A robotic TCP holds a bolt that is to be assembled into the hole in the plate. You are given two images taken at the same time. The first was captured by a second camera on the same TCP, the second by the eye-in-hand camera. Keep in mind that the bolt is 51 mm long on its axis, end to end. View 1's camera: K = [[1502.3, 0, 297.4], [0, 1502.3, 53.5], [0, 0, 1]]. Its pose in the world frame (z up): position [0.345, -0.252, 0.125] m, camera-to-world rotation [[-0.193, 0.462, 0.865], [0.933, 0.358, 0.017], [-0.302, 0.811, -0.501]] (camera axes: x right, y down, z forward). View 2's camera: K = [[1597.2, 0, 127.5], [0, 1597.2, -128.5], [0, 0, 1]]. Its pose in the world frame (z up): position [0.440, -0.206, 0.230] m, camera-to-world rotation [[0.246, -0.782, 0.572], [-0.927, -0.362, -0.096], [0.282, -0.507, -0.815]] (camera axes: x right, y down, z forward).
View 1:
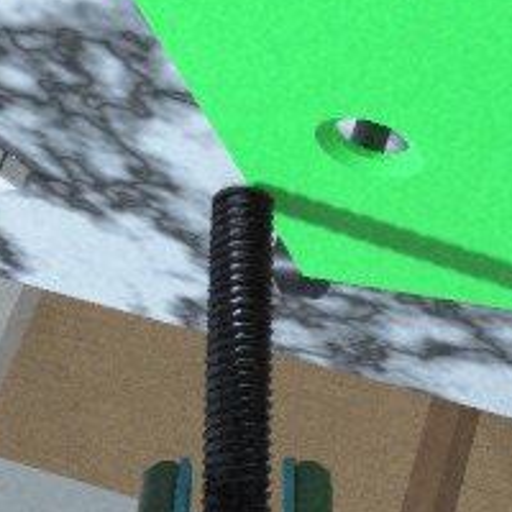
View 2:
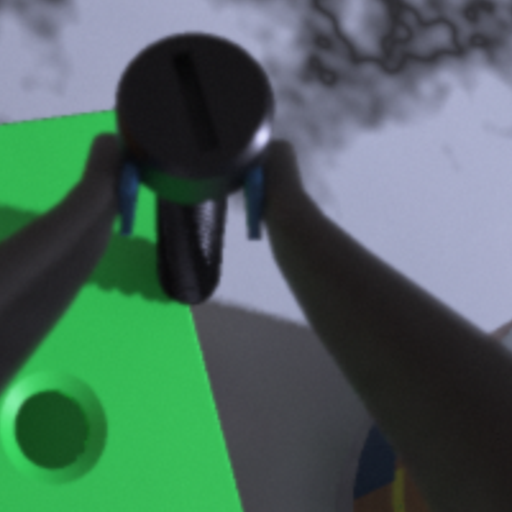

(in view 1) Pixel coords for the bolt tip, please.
[242, 198]

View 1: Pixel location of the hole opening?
[368, 148]

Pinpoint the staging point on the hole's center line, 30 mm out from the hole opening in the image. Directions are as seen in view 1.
[285, 399]

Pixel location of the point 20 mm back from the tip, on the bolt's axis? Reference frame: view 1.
[239, 353]

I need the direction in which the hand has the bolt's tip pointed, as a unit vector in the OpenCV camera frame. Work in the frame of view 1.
[0.00, -0.85, 0.53]

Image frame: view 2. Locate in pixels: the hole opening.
[54, 426]

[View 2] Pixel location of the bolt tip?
[188, 275]

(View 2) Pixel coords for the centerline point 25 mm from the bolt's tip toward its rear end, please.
[191, 200]

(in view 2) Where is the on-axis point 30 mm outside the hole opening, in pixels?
[128, 357]

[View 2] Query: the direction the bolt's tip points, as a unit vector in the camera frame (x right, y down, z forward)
[0.02, 0.53, 0.85]

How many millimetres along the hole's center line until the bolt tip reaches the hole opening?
1.2 mm

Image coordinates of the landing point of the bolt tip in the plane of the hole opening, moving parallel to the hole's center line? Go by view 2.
[185, 278]

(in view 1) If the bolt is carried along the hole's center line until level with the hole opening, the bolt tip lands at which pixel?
[245, 190]

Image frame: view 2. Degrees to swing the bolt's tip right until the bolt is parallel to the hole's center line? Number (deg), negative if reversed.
-18

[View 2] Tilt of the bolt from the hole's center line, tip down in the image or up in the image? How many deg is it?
0 degrees

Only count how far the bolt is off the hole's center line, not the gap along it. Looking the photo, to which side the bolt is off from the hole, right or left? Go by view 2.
Right

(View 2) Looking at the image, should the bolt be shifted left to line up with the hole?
Yes

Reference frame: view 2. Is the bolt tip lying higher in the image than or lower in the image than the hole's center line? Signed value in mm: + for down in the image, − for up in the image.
-18.5

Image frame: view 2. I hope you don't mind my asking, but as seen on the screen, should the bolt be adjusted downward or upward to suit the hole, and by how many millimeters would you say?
Downward, 18.5 mm
